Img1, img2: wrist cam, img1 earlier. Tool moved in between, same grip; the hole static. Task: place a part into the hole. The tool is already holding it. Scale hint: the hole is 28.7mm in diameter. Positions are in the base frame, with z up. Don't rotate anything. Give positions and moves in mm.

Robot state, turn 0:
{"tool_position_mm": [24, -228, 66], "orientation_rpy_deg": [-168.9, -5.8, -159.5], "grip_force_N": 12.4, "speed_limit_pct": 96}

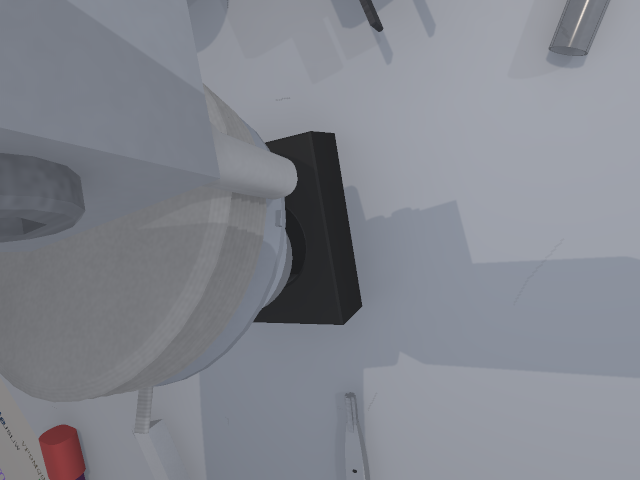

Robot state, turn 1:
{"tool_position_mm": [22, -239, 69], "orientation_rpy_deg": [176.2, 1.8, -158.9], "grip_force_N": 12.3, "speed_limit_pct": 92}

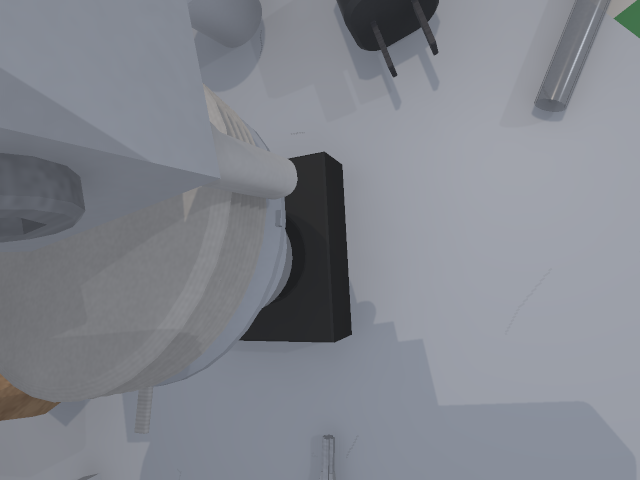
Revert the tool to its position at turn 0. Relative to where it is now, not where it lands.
[2, 11, -3]

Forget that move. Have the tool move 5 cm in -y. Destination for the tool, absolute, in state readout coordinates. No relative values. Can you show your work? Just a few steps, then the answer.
Now at [22, -239, 69]
Move by [0, -50, 0]
x: 22 + 0 = 22
y: -239 - 50 = -289
z: 69 + 0 = 69
Answer: [22, -289, 69]

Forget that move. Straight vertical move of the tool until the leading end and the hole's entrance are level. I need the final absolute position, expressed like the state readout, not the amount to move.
[22, -239, 55]
